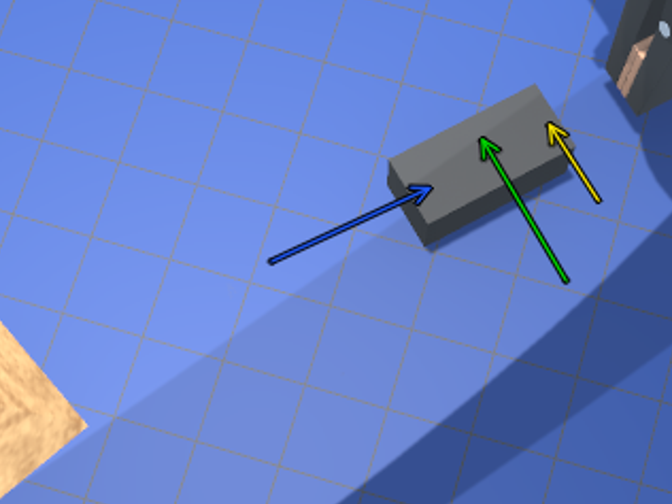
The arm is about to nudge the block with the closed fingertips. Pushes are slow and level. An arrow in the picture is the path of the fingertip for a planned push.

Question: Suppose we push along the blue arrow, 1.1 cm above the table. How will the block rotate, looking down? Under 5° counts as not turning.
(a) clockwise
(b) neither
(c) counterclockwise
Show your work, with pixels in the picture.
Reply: The push goes from [271, 261] to [429, 188].
In the picture, it goes mostly right.
The center of mass is at [479, 166].
The push's line passes through the center of mass.
Pushing right, through the center of mass, slides it with almost no turn.
Answer: b
